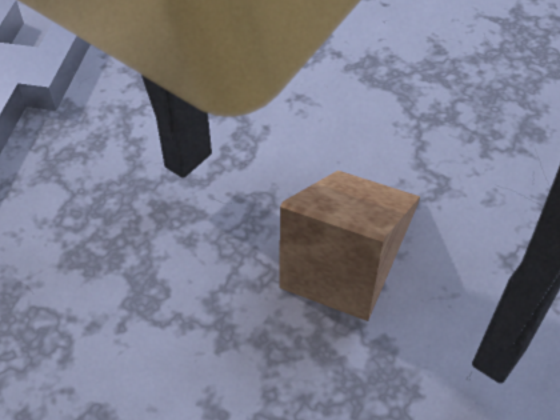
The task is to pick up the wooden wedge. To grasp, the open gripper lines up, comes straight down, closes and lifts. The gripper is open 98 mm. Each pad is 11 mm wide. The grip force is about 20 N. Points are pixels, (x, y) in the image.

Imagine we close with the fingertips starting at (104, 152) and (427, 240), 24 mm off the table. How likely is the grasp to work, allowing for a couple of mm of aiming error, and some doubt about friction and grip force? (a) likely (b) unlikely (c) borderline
a
